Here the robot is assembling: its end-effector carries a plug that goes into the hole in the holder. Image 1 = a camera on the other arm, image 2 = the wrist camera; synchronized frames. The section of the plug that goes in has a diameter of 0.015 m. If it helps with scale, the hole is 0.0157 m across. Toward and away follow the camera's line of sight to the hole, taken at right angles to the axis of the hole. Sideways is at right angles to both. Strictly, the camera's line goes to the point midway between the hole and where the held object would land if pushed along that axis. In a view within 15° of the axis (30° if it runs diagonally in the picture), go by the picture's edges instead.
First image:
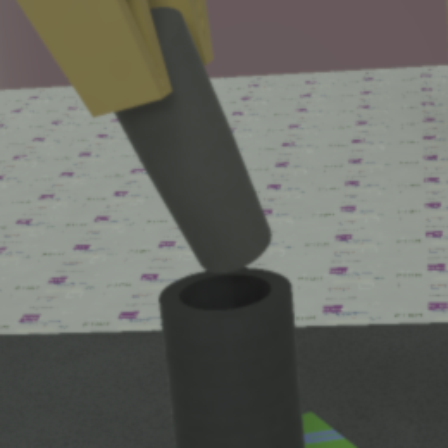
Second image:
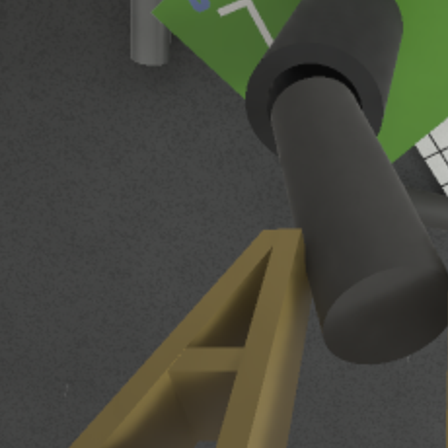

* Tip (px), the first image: (234, 246)
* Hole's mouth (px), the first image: (225, 291)
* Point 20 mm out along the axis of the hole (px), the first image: (214, 178)
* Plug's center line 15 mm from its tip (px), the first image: (201, 176)
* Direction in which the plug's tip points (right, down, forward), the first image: [0.35, 0.79, 0.50]
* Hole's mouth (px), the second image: (314, 108)
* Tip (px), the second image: (314, 113)
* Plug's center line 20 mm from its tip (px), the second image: (345, 196)
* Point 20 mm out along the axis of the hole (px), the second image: (289, 164)
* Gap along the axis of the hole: 0.89 cm
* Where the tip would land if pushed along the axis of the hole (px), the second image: (323, 91)
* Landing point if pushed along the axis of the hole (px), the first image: (239, 296)
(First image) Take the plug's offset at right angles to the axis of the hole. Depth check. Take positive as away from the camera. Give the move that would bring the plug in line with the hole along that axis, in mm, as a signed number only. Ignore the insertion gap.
+2.6
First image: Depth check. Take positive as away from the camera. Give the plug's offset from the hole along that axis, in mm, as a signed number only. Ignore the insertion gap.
-2.6
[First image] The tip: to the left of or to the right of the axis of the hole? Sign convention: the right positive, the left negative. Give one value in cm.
0.23
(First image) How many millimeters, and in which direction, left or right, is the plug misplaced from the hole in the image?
2.3 mm, right
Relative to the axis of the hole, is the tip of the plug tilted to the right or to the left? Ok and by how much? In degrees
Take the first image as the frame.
17° right
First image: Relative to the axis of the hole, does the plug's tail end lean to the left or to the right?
Left
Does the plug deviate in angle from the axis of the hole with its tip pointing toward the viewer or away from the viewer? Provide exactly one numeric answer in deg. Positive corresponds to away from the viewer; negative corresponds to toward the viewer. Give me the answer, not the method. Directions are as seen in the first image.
17
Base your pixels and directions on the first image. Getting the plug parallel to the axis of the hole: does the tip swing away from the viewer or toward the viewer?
Toward
